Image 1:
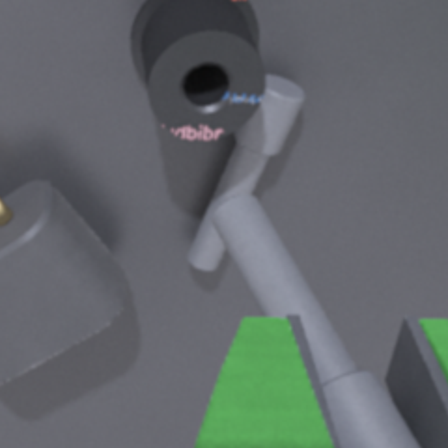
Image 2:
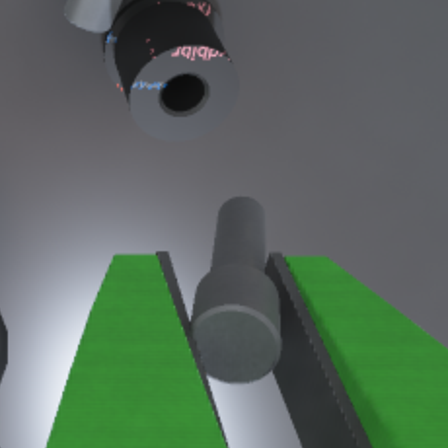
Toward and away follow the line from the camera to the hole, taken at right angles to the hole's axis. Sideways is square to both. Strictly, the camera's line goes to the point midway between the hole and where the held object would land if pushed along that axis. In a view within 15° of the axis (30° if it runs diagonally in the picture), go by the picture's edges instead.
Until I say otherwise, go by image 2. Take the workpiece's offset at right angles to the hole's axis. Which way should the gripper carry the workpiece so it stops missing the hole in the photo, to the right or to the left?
It should carry it to the left.
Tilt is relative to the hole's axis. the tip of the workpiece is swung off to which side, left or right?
right
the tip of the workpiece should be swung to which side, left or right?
left
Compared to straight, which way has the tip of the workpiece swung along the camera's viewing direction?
Away from the camera
